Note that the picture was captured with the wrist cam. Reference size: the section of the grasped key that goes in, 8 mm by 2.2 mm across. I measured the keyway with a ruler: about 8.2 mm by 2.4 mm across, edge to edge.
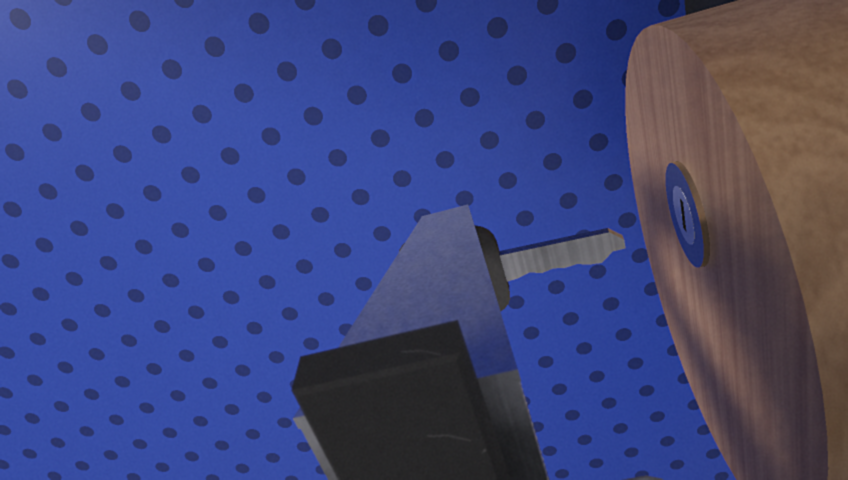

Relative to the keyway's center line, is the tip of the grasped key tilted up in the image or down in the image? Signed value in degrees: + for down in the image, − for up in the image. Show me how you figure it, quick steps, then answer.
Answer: Tip at [624, 241]
30 mm back along its center line: [498, 267]
If it were straight, that would be at [499, 271]
The difference has a component of 3.9 px up in the image
At about 4.14 px/mm, that's 3.9 / 4.14 = 0.9 mm
Its tail end leans asin(0.9 / 30) = 2° that way, so its tip points down in the image
=> 2
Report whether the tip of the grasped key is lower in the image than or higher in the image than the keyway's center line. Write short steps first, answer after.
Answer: Tip at [624, 241], keyway at [683, 215]
Gap along the axis ≈ 14.3 mm
Pushed straight in, it lands at [686, 226]
Its miss has a component of 11.8 px down in the image
Scale that way ≈ 4.34 px/mm
Offset = 11.8 / 4.34 = 2.7 mm
=> Lower
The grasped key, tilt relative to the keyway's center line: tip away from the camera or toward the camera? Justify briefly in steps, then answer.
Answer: If it were straight, the grasped key would be seen about 82° from end-on
It's seen about 85° from end-on
Its tail end leans 85 - 82 = 3° away from the camera, so its tip points toward the camera
=> Toward
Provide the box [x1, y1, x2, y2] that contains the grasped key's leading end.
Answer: [622, 235, 625, 248]
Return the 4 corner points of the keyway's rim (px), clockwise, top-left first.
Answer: [679, 197], [683, 202], [686, 232], [683, 227]
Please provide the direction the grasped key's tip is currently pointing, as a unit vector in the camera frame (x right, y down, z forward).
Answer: [0.96, -0.21, -0.20]
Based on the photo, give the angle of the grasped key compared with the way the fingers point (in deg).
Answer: 94°
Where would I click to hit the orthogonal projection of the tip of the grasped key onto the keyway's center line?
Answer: [621, 230]
